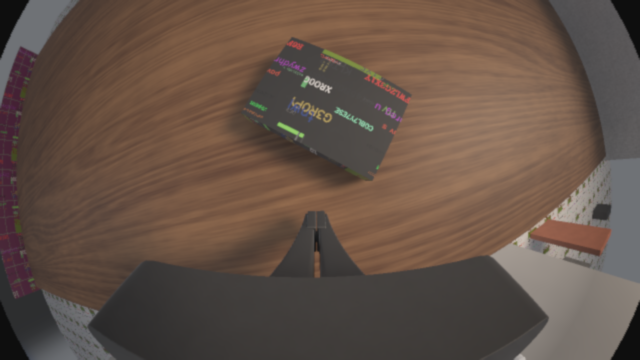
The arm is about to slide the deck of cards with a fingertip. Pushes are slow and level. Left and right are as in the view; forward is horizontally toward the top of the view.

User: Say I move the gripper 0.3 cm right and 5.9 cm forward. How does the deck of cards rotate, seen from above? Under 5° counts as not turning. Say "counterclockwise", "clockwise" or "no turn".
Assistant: no turn
